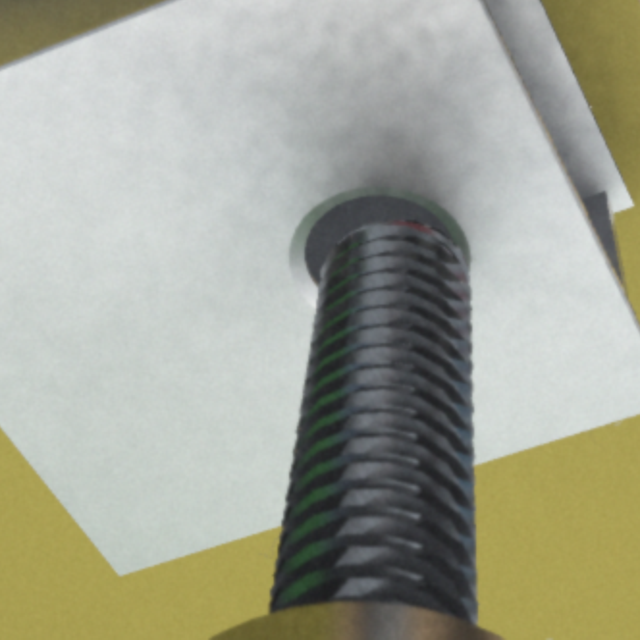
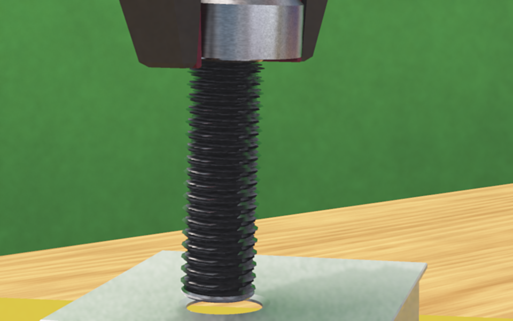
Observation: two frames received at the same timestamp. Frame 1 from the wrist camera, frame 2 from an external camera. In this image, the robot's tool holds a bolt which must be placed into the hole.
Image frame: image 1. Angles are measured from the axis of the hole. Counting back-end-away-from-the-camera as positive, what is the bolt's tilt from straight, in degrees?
-4 degrees

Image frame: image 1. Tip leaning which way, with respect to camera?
Away from the camera.

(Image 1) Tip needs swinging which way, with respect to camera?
Toward the camera.

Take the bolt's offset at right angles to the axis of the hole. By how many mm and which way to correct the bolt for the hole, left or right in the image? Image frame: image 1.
2.3 mm left

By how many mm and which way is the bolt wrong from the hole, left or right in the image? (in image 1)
2.3 mm right

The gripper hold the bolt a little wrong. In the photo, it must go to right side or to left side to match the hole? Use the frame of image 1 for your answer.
Left side
